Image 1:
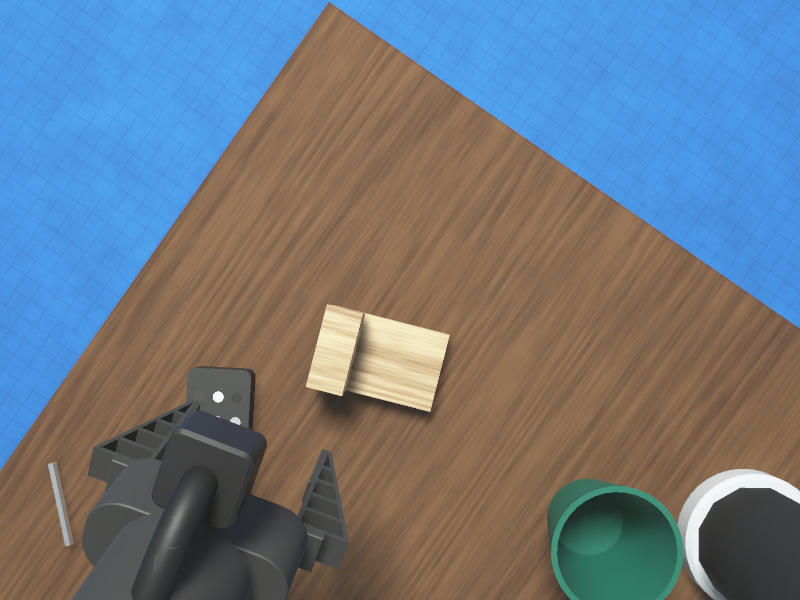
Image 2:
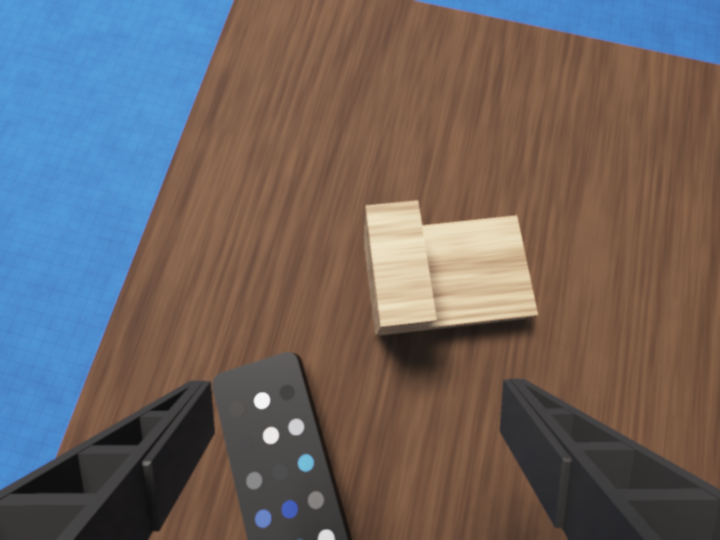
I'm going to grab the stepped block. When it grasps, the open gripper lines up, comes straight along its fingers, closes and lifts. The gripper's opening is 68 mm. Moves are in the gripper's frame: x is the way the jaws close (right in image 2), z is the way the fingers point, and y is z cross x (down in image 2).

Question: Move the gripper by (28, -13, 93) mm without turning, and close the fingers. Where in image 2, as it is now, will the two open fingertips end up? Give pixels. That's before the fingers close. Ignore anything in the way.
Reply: (344, 271) and (494, 270)

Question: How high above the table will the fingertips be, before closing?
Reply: 36 mm

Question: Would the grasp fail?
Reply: No.

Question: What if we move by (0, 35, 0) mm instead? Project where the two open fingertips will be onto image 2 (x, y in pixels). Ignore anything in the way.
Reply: (224, 533) and (491, 531)

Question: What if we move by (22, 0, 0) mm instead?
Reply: (305, 406) and (591, 404)

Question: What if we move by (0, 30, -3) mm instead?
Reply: (219, 522) and (496, 520)

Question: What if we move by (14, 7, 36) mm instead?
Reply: (295, 367) and (505, 366)

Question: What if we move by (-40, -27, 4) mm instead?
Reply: (39, 292) and (331, 290)

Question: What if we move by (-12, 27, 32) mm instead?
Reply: (215, 430) and (424, 429)
